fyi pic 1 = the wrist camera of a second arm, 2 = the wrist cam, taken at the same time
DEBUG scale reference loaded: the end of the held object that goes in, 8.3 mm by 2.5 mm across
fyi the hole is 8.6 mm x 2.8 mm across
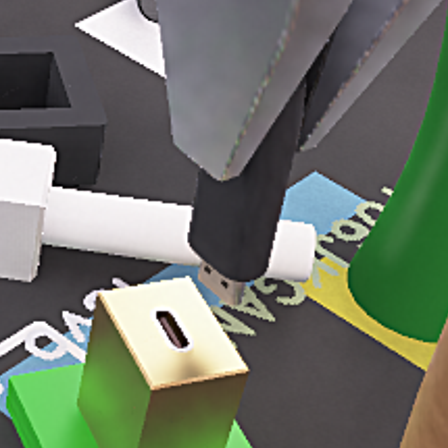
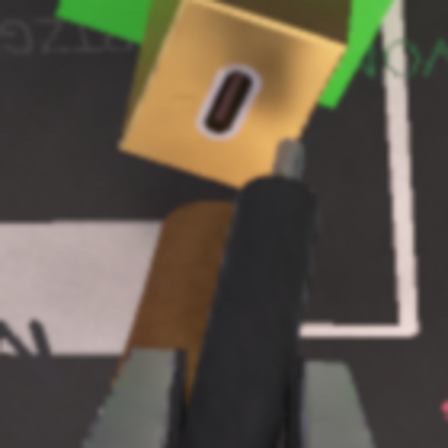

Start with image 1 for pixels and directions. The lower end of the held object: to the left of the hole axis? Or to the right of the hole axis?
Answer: Right
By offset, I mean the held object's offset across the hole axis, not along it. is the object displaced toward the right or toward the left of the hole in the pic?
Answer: toward the right
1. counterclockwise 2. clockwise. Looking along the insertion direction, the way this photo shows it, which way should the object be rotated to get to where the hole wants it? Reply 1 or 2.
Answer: 2
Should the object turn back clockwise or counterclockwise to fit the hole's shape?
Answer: clockwise
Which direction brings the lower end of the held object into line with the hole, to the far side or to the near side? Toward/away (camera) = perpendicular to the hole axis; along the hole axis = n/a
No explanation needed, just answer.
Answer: Near side
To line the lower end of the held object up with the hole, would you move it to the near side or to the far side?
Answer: Near side
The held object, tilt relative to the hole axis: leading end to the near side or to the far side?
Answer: Far side
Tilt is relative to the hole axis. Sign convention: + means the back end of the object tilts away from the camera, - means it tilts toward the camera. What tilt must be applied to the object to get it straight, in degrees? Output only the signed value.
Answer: +2
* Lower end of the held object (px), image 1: x=219, y=290
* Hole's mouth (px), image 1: x=171, y=328
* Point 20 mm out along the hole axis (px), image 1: x=197, y=225
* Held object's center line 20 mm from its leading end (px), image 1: x=241, y=183
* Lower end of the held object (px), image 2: x=288, y=169
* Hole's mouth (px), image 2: x=228, y=102
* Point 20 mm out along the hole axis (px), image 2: x=202, y=262
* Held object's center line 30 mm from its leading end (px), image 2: x=233, y=427
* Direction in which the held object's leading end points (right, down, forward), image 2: [0.19, -0.76, 0.62]
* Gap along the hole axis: 6.2 mm
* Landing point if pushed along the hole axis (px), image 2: x=293, y=122
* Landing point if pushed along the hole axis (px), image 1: x=211, y=320
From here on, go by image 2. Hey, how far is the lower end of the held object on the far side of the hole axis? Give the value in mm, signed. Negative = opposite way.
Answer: 1.3
